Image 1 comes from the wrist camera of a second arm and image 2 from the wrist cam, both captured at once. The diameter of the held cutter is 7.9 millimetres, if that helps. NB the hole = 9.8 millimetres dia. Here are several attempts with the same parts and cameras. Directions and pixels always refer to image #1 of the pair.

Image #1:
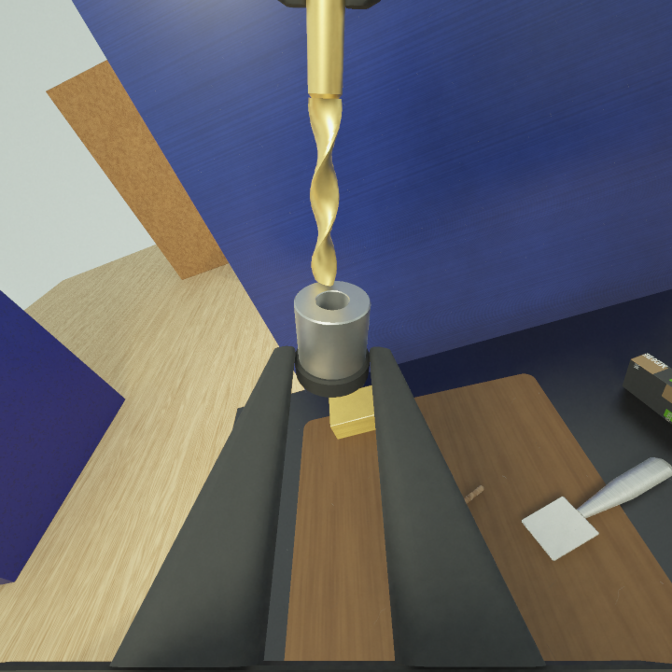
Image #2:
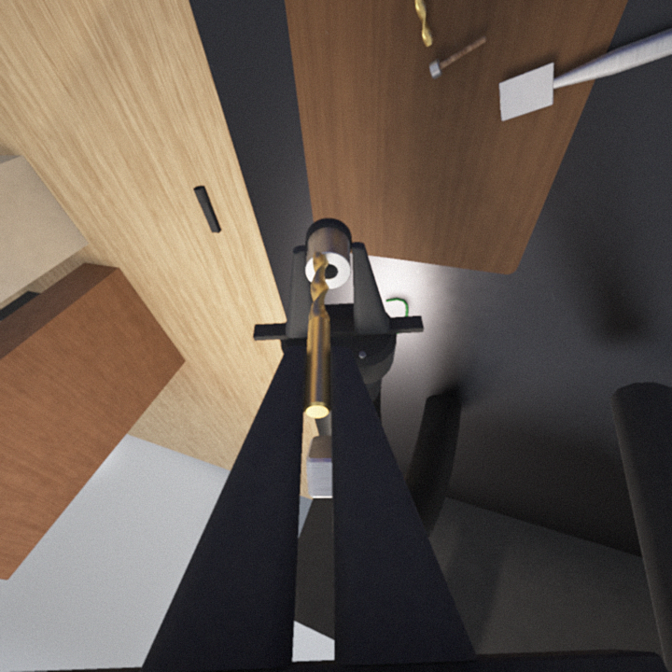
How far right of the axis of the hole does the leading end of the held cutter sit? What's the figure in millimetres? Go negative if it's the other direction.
-2.5
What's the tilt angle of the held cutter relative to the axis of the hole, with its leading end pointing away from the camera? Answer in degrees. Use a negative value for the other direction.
-4
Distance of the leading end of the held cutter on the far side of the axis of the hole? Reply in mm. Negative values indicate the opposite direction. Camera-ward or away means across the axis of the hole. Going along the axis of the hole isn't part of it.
9.6
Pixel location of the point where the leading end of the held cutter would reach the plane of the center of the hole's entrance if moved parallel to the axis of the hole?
(323, 282)
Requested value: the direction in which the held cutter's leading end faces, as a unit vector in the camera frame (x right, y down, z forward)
[-0.03, 0.81, 0.59]

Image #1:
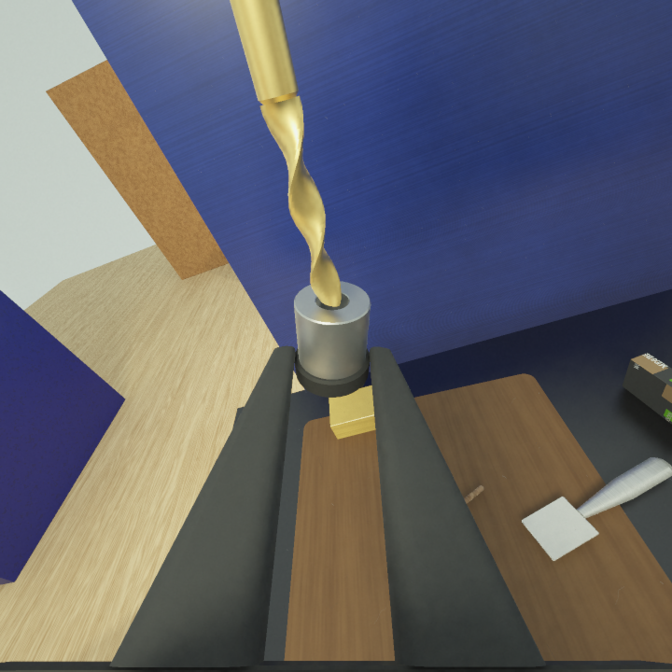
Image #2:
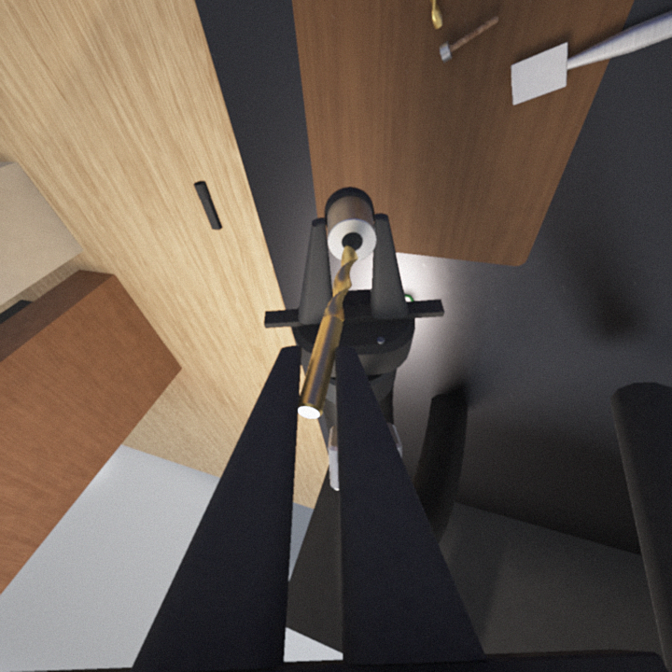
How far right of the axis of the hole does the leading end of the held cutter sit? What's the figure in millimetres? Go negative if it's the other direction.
-0.7
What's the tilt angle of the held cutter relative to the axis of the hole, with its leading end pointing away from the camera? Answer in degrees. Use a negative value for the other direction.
-1
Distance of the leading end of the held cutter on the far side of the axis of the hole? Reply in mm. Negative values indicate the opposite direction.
-3.8
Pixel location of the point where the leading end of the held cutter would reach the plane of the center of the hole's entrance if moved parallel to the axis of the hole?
(329, 307)
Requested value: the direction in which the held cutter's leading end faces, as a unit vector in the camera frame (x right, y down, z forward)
[0.19, 0.75, 0.63]

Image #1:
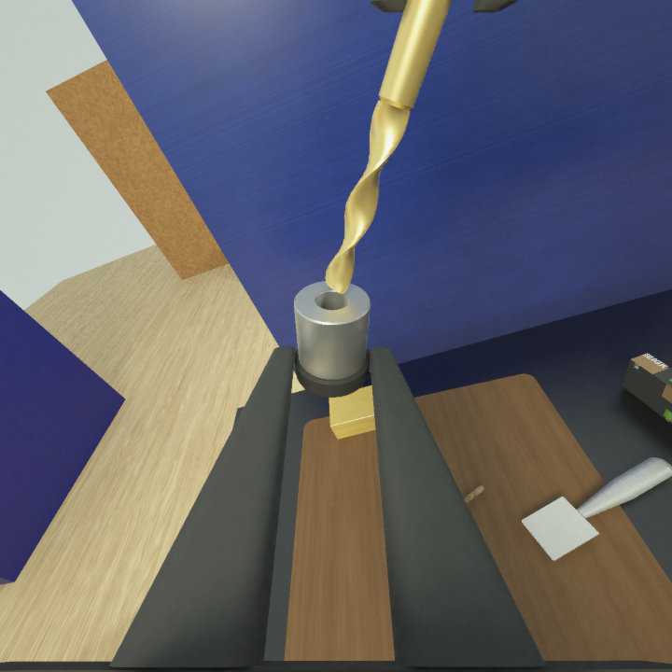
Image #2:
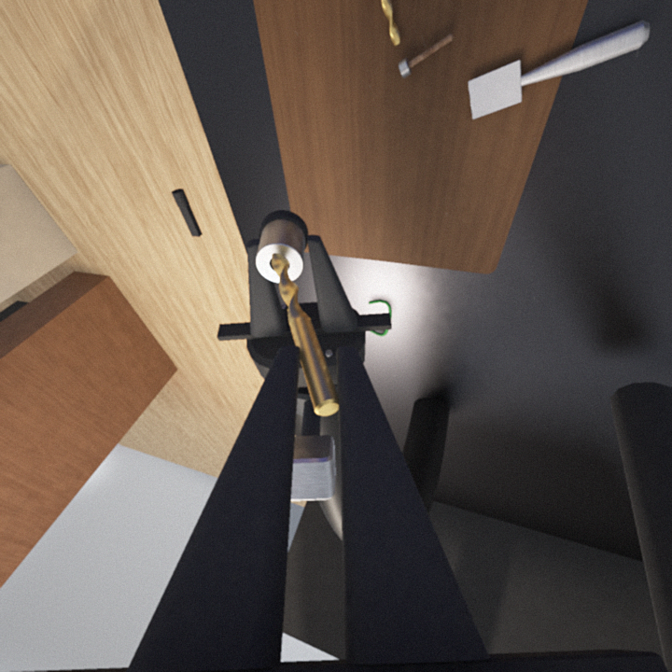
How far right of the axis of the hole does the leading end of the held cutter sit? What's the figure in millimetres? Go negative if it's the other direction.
0.8
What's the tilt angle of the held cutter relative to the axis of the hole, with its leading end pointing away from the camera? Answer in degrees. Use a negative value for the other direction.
-1
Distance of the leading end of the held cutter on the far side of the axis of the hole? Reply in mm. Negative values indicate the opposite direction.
4.8
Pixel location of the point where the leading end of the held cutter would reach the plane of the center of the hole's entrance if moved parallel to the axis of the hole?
(335, 291)
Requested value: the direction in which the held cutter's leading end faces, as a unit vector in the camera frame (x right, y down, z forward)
[-0.28, 0.74, 0.61]

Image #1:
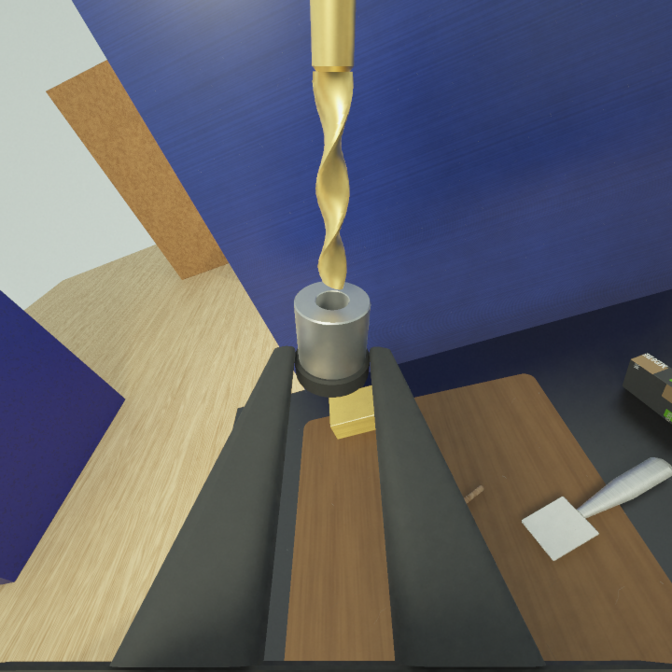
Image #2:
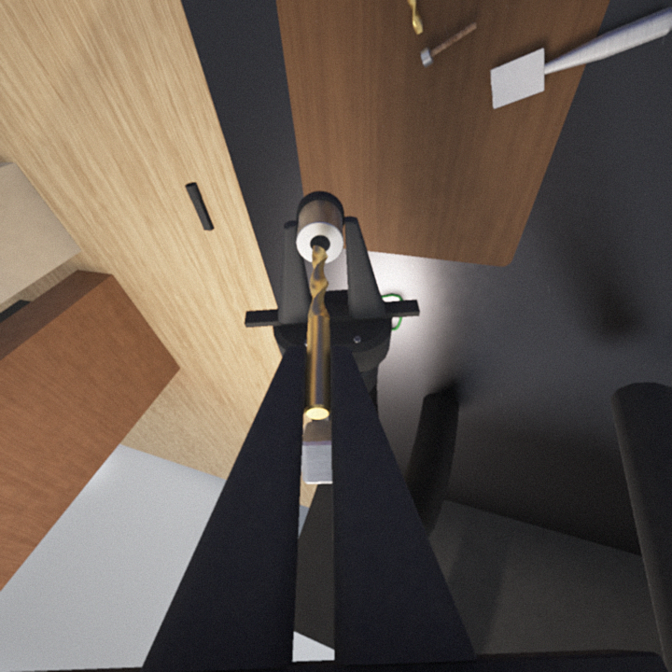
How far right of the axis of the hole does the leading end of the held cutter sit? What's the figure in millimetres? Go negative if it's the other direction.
0.0
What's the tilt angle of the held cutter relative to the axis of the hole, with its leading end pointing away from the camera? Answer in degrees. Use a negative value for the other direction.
0
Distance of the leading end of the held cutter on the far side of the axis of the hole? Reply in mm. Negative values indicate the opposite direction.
0.0
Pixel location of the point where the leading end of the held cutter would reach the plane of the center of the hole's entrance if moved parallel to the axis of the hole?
(332, 299)
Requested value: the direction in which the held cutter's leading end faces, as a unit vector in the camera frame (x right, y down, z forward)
[-0.01, 0.76, 0.65]

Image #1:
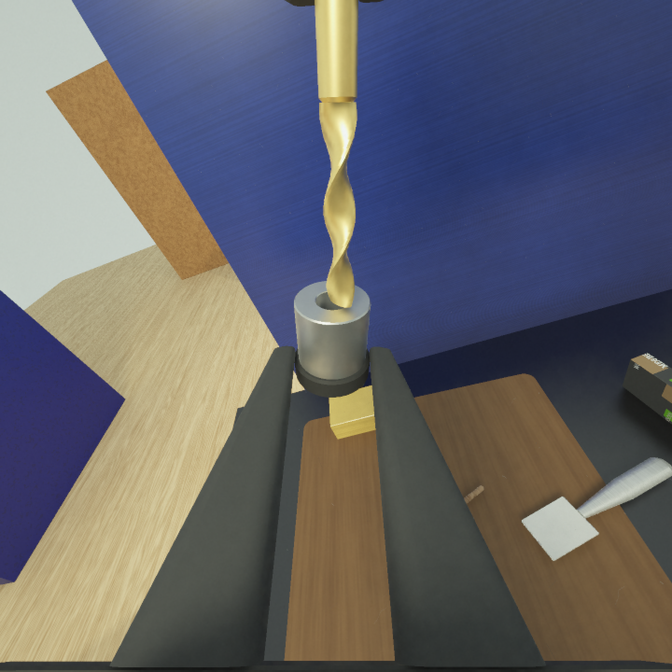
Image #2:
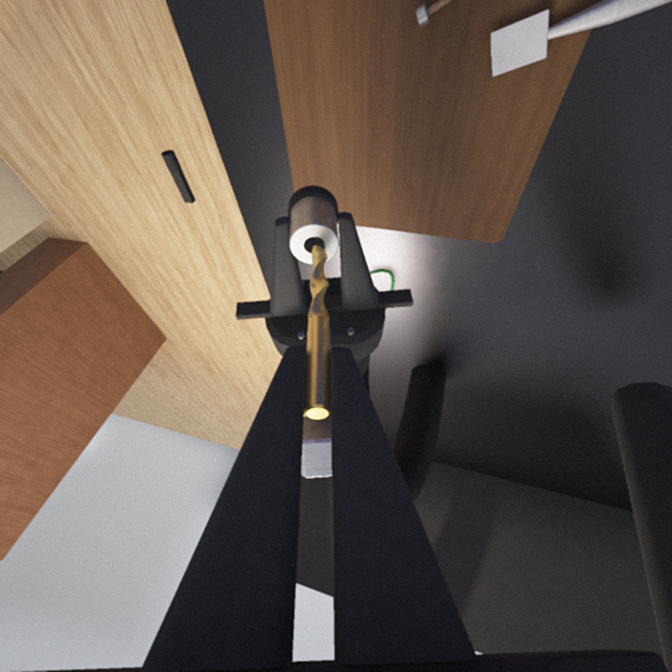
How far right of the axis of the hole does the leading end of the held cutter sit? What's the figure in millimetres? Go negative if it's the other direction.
2.4
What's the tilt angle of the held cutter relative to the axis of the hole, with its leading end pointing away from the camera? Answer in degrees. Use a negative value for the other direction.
-6
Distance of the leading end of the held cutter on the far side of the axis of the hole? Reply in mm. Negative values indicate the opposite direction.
-2.5
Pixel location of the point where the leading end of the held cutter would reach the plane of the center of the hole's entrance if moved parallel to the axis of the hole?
(340, 304)
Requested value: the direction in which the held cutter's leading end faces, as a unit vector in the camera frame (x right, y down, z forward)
[0.02, 0.83, 0.56]
